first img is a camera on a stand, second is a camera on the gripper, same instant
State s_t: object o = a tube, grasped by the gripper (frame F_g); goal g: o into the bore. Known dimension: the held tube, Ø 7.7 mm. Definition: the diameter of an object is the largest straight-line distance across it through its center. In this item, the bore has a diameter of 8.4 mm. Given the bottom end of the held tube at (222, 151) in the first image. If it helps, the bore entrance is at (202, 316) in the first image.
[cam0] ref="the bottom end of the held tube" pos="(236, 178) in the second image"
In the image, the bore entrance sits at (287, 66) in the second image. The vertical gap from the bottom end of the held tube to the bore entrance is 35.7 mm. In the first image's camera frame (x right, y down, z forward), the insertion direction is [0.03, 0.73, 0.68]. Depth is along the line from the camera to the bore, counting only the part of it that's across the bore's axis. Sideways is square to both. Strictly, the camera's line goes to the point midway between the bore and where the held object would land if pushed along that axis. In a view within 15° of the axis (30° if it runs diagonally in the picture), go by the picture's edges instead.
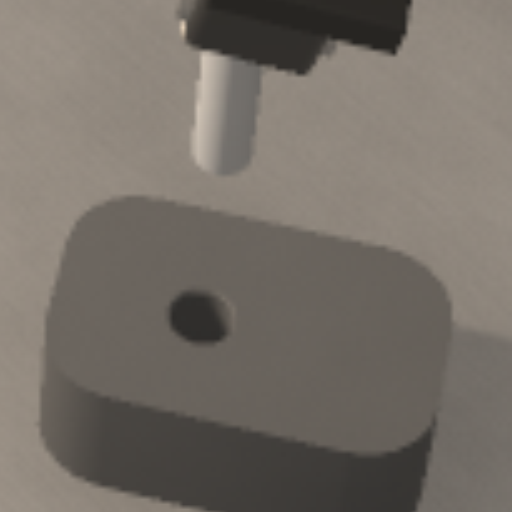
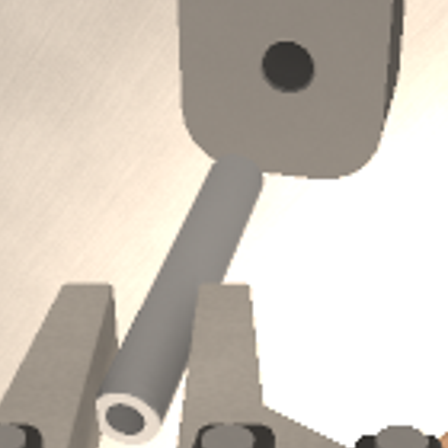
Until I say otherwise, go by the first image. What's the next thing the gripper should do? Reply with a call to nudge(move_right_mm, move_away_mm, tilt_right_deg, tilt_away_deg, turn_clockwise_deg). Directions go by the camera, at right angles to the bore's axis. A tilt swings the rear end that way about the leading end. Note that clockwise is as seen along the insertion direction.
nudge(-0.1, 0.2, 0, 0, 0)

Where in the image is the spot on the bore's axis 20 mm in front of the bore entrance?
(212, 225)

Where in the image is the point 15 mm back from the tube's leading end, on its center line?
(230, 76)

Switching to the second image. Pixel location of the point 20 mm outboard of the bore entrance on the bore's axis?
(260, 125)

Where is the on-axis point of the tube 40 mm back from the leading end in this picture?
(151, 362)

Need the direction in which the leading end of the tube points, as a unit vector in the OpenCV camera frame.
[0.20, -0.60, 0.77]

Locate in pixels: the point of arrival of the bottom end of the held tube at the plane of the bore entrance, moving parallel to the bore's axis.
(288, 66)

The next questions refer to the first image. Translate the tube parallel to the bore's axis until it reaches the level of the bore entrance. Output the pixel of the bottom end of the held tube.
(203, 317)
